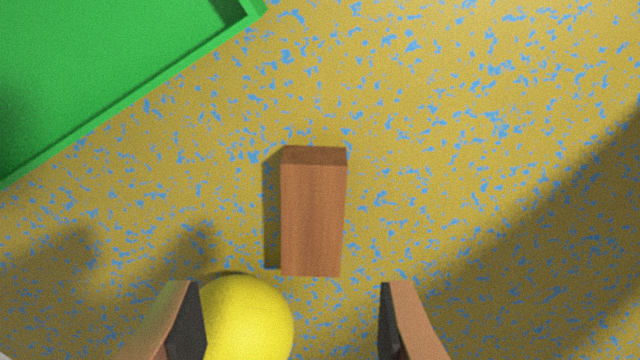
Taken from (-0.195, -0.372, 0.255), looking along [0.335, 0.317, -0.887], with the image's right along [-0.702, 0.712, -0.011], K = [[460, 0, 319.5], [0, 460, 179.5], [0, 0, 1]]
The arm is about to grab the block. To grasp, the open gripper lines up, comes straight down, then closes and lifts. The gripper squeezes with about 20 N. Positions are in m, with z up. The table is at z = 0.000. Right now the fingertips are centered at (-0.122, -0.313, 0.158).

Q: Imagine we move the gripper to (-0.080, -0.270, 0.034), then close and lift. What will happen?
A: The fingers miss it, and close on air.

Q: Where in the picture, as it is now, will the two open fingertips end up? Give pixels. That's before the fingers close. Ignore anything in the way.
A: (267, 237) and (351, 237)
